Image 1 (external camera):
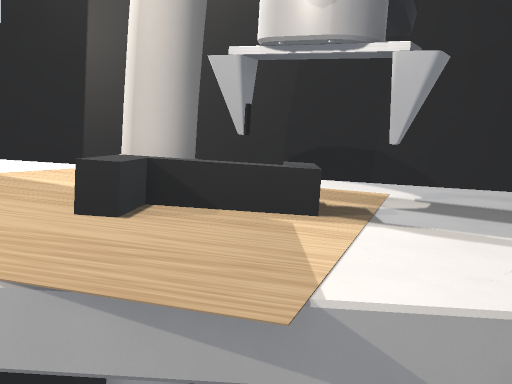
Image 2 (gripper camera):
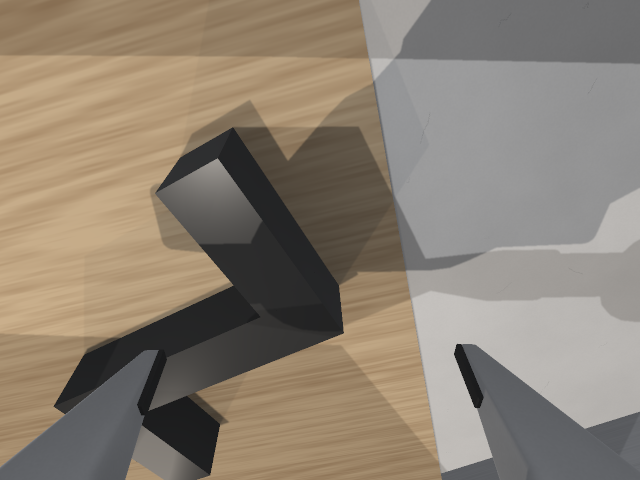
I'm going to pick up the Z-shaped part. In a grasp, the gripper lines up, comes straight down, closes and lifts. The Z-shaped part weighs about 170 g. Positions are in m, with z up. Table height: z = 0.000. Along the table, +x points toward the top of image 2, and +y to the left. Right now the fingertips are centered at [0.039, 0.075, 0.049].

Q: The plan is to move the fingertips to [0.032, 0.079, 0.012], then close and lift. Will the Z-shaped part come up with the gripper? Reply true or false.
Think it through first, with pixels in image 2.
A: Open fingertips: [184, 298] and [416, 295]
Their height above the table: 0.012 m
Way in: clear.
The fingers overlap it by 0.018 m from their tips.
Width at the pads: 0.039 m
Once gripped, the pads press on it about 25° from head-on.
Weight: about 170 g
Center of mass: [197, 345], 0.047 m horizontally from the middle of where it's gripped
The pads can hold that.
Answer: true

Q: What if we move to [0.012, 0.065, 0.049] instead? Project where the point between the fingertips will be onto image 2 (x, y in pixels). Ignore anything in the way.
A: [339, 399]

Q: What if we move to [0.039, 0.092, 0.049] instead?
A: [263, 352]

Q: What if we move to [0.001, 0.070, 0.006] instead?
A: [323, 337]
